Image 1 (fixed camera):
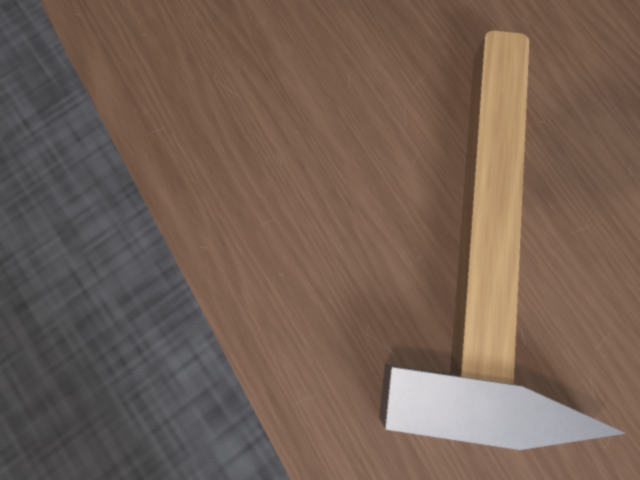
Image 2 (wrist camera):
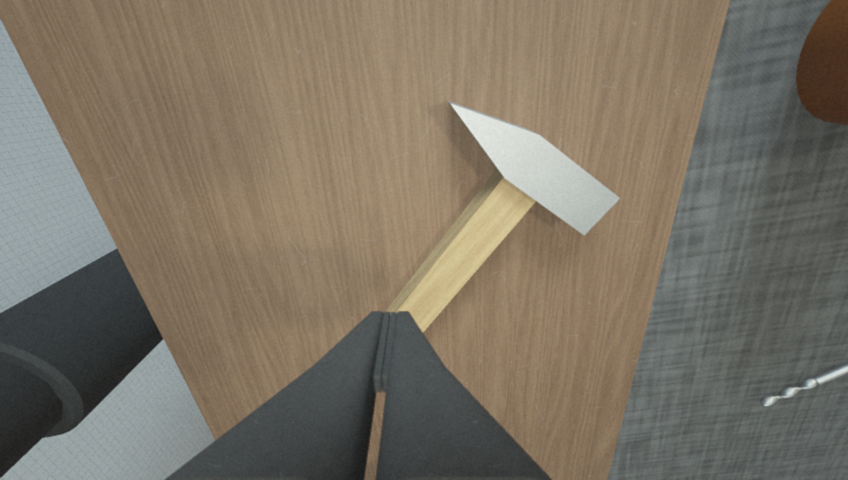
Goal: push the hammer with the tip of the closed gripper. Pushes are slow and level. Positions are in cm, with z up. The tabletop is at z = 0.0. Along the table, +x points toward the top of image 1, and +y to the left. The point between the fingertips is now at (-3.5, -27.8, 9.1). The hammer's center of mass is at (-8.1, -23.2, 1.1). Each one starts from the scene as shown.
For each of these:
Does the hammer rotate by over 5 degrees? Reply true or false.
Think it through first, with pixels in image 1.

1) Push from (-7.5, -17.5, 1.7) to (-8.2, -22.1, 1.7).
Center of mass: (475, 382)
Path: (339, 368) to (452, 384)
Looking along the push, its line passes 0.2 cm right of the center of mass.
That leaves almost no lever to turn it.
Answer: false

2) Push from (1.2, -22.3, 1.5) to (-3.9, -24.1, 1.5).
Center of mass: (475, 382)
Path: (441, 171) to (490, 282)
Looking along the push, its line passes 2.2 cm left of the center of mass.
Pushing on the left turns it clockwise.
Answer: true
